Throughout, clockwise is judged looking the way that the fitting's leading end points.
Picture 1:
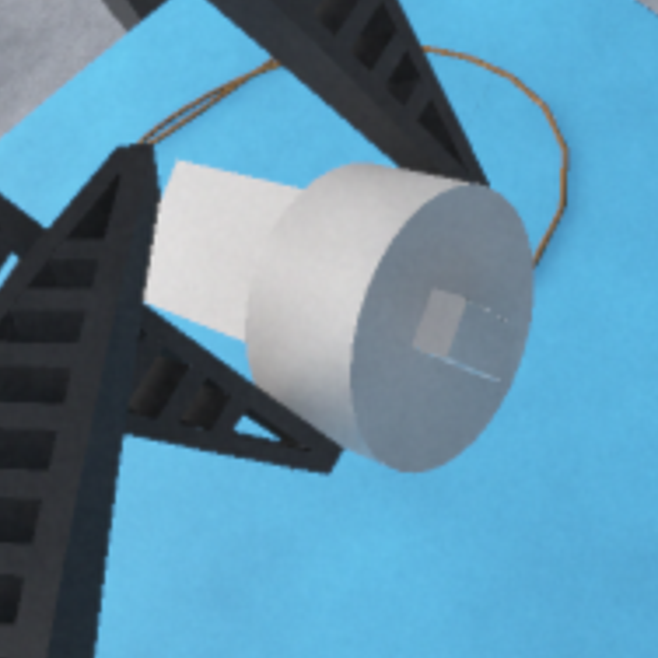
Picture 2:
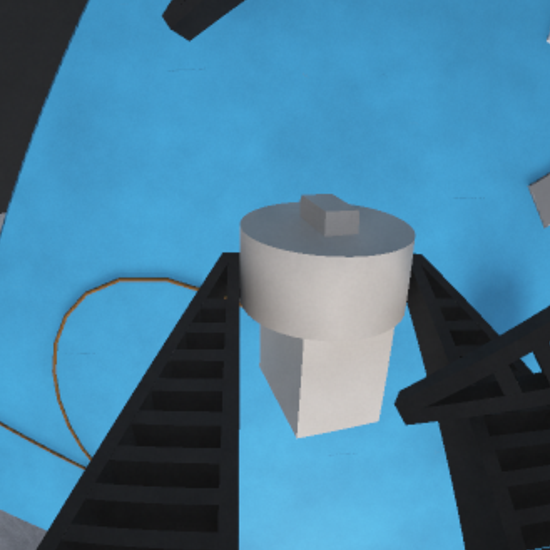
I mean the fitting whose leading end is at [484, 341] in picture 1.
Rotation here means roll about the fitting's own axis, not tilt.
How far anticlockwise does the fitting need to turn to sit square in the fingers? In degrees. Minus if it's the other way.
14.4
